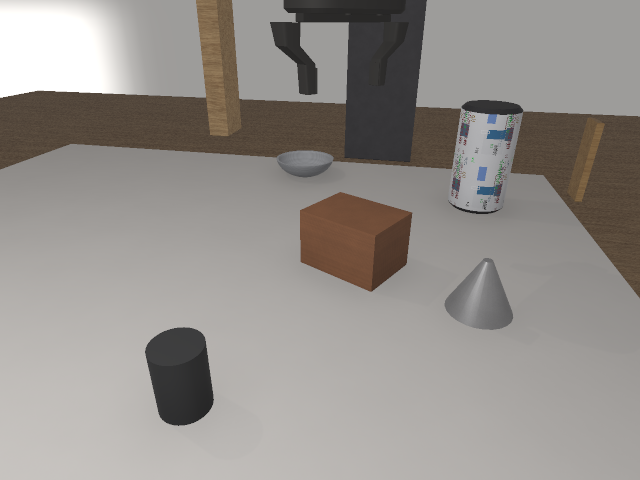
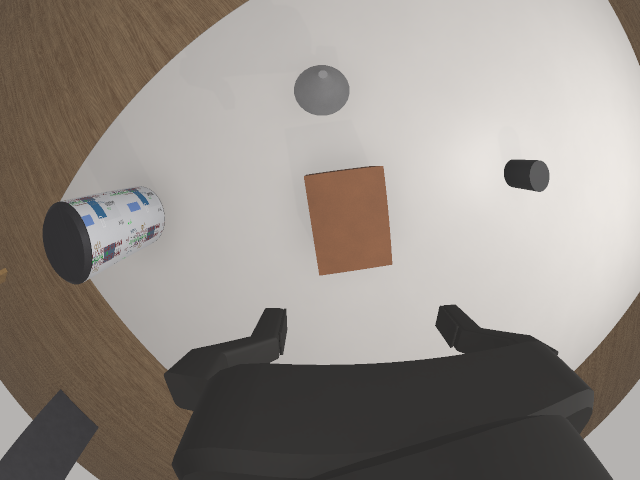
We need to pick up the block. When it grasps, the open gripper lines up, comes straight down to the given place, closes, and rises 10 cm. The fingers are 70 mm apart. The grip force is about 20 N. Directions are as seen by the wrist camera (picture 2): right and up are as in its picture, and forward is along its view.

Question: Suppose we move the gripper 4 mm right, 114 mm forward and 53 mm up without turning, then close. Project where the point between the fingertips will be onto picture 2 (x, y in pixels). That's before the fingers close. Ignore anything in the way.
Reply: (348, 218)

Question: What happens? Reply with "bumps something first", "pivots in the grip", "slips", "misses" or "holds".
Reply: holds

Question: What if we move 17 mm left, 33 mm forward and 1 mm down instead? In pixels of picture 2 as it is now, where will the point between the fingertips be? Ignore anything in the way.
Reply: (326, 305)

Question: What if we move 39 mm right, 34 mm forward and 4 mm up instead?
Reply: (420, 293)
